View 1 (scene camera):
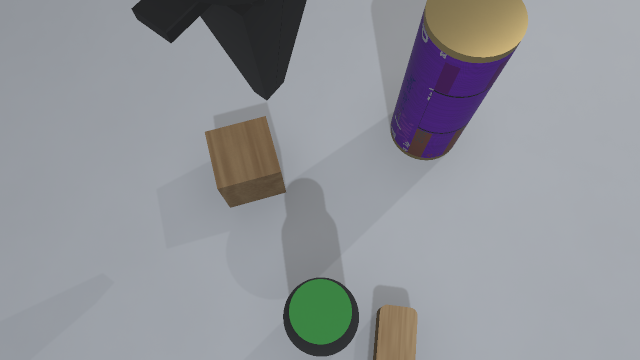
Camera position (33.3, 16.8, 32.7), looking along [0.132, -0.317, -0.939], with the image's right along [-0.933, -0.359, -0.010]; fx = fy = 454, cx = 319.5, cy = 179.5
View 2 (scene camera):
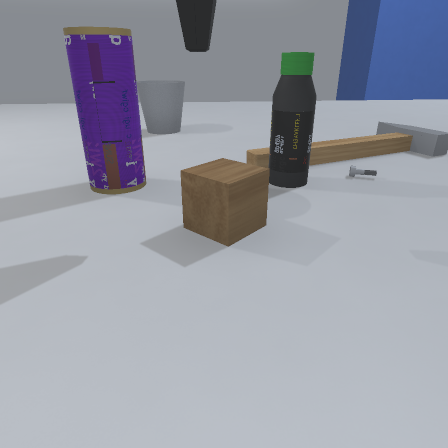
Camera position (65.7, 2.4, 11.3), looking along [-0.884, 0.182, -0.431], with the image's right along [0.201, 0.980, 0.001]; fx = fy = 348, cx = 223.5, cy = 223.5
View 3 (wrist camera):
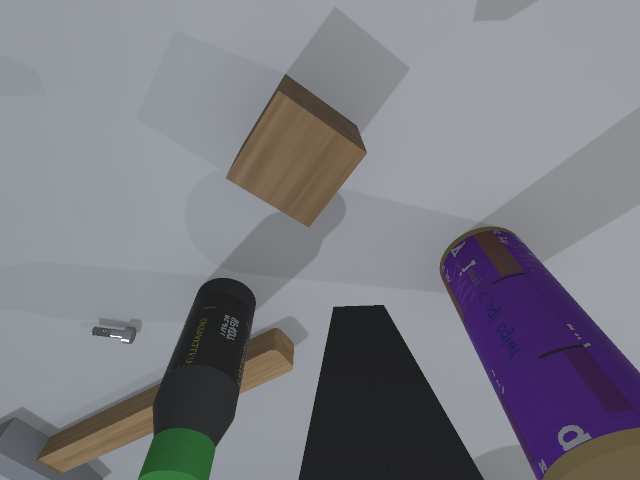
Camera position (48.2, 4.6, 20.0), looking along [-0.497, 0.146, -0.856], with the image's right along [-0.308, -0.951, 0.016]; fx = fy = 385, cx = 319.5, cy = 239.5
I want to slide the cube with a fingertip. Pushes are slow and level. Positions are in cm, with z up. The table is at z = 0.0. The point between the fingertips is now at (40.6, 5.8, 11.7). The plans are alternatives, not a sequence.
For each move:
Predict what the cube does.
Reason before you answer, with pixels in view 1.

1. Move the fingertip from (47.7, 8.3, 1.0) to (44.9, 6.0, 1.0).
Center of mass: (247, 163)
Path: (186, 161) to (233, 147)
Looking along the push, its line passes 2.1 cm left of the center of mass.
Pushing on the left turns it clockwise.
Answer: It slides, and turns clockwise by about 40° (seen from above).

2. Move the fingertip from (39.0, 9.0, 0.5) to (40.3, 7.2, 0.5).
Center of mass: (247, 163)
Path: (289, 210) to (282, 183)
Looking along the push, its line passes 2.1 cm right of the center of mass.
Pushing on the right turns it counterclockwise.
Answer: It slides, and turns counterclockwise by about 20° (seen from above).

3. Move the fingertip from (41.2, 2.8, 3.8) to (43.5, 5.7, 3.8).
Center of mass: (247, 163)
Path: (290, 110) to (246, 134)
Looking along the push, its line passes 1.3 cm right of the center of mass.
Pushing on the right turns it counterclockwise.
Answer: It slides, and turns counterclockwise by about 30° (seen from above).

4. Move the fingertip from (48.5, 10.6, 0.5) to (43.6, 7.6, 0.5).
Center of mass: (247, 163)
Path: (165, 187) to (241, 173)
The line of the push goes through the center of mass.
That leaves almost no lever to turn it.
Answer: It slides along with almost no turn.

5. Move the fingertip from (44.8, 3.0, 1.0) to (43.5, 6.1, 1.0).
Center of mass: (247, 163)
Path: (249, 115) to (248, 154)
Looking along the push, its line passes 0.1 cm right of the center of mass.
That leaves almost no lever to turn it.
Answer: It slides along with almost no turn.
